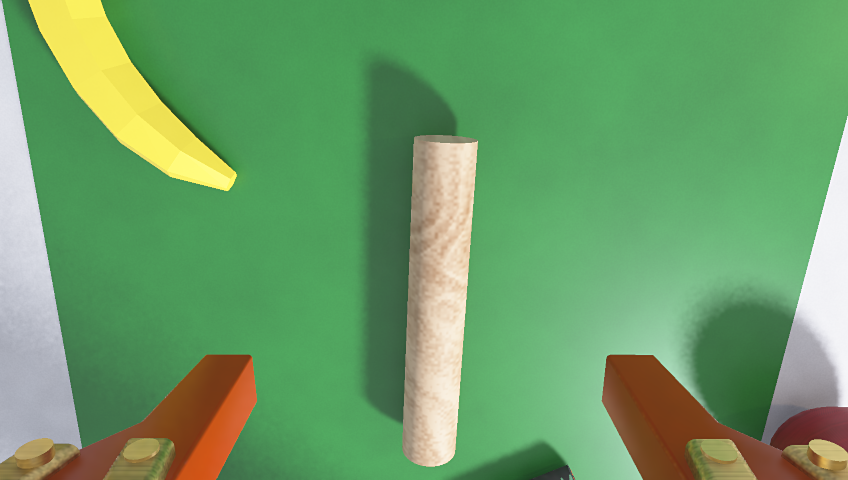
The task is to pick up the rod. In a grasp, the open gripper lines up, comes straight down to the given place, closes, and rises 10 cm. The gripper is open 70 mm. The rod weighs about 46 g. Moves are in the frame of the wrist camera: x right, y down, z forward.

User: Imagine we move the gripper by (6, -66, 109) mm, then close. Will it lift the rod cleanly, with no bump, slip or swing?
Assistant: Yes
